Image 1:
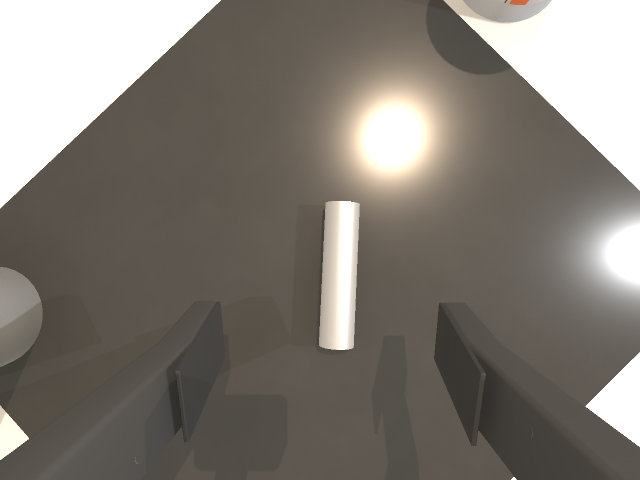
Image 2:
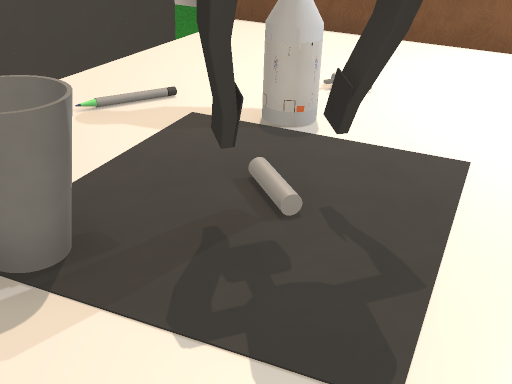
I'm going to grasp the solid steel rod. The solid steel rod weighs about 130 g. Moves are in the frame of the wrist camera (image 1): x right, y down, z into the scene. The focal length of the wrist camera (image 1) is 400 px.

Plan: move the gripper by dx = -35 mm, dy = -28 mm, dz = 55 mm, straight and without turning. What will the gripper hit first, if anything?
The solid steel rod

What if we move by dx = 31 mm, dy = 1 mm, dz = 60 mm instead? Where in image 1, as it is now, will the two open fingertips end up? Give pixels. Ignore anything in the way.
(310, 305) and (462, 306)

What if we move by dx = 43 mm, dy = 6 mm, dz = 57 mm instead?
(333, 317) and (487, 318)
